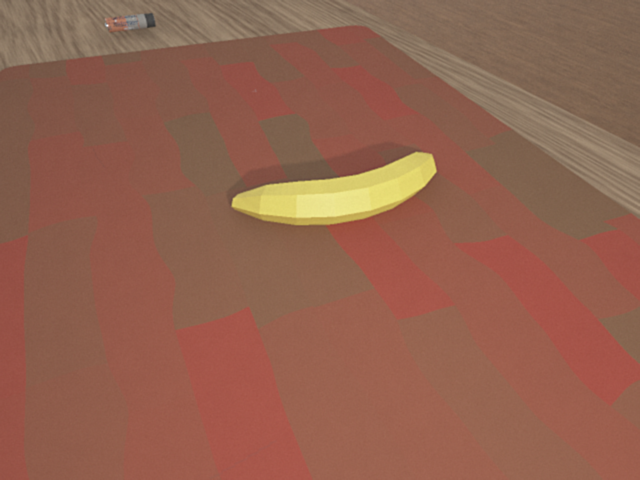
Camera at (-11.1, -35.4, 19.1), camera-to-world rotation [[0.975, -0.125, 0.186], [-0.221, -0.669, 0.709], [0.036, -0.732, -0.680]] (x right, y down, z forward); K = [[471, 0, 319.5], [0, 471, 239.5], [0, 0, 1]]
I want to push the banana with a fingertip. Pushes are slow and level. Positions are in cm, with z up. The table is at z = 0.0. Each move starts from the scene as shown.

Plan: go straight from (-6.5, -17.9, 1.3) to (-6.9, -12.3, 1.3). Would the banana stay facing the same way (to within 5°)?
No

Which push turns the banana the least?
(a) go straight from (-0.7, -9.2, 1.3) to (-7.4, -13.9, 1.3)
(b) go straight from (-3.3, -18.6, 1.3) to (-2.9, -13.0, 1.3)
(b)
